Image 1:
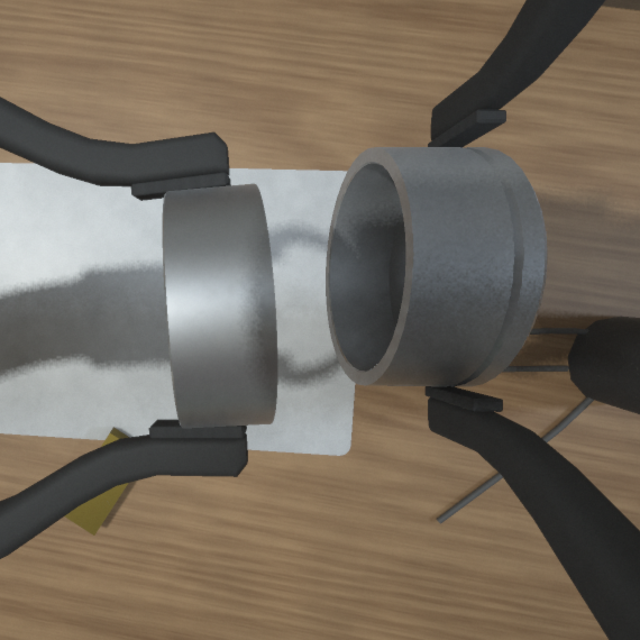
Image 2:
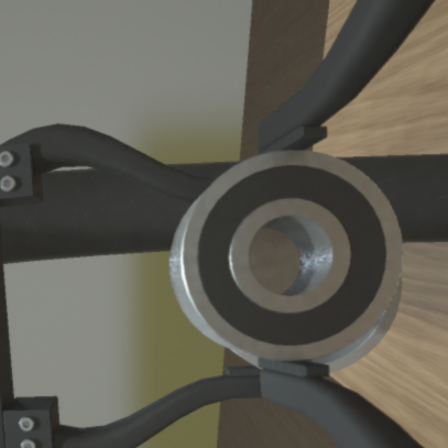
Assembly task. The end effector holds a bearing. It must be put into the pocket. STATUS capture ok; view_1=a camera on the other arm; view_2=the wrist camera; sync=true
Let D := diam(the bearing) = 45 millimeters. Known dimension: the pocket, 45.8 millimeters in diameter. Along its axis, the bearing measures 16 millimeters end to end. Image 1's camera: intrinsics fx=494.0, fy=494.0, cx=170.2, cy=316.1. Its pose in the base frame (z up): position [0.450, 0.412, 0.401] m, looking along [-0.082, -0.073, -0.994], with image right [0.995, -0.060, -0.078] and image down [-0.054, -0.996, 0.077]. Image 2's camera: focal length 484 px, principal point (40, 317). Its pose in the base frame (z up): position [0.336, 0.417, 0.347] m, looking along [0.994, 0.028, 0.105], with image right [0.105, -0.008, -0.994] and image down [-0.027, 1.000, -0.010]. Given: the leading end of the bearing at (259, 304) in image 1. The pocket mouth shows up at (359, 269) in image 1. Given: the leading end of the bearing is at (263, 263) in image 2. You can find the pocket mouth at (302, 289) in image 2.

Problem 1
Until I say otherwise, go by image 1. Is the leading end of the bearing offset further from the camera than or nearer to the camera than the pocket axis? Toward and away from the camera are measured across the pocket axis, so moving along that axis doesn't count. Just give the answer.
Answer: nearer

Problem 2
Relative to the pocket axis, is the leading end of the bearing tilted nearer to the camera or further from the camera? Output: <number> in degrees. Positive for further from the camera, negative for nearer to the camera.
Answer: -3

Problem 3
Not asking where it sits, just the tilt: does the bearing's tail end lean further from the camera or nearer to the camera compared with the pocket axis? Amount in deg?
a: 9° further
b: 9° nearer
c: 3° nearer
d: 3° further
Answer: d

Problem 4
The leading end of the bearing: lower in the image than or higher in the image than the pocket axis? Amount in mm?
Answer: lower, 7.5 mm

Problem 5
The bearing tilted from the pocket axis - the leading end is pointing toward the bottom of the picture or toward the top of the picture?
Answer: up

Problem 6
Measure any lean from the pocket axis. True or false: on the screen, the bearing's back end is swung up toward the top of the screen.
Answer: False

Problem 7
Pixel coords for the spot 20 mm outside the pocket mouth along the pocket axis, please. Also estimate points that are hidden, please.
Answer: (270, 268)

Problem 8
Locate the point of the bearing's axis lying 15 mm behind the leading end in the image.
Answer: (181, 309)

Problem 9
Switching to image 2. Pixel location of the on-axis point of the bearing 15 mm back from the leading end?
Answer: (287, 256)

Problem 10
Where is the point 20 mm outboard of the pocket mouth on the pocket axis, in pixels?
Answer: (332, 292)

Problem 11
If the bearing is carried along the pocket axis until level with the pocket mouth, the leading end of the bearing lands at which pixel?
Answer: (238, 264)

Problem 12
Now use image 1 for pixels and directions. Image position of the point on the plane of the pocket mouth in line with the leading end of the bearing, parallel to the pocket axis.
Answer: (391, 305)

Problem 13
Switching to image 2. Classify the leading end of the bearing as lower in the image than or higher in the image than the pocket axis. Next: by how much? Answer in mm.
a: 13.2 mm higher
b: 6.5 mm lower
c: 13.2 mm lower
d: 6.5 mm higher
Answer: d
